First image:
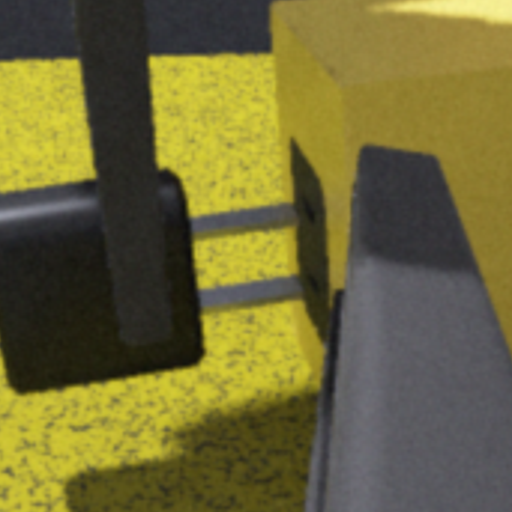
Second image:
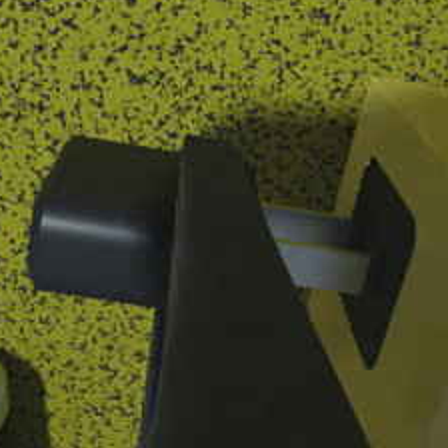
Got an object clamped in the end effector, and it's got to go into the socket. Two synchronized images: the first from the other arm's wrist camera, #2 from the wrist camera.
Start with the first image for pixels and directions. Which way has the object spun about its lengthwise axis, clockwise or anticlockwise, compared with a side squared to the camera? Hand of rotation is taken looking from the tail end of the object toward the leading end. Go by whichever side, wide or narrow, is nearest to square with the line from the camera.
clockwise
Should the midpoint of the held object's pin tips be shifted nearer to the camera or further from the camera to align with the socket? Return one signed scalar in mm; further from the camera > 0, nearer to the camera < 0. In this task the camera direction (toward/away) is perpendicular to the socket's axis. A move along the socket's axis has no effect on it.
-0.1
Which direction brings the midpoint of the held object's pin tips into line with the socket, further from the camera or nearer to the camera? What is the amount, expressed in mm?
0.1 mm nearer
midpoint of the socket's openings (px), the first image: x=310, y=247
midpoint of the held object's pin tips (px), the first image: x=299, y=250
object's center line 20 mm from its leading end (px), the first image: x=172, y=270
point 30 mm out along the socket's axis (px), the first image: x=120, y=276
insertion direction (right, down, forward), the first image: [0.96, -0.15, 0.24]
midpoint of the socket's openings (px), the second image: x=369, y=256
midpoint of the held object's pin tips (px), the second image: x=358, y=254
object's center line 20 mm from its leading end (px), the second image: x=230, y=234
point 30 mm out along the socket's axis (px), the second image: x=178, y=226
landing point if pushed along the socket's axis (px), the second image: x=369, y=256
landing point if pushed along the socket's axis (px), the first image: x=311, y=248
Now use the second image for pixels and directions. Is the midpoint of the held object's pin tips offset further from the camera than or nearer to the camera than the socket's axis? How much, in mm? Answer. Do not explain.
0.1 mm further
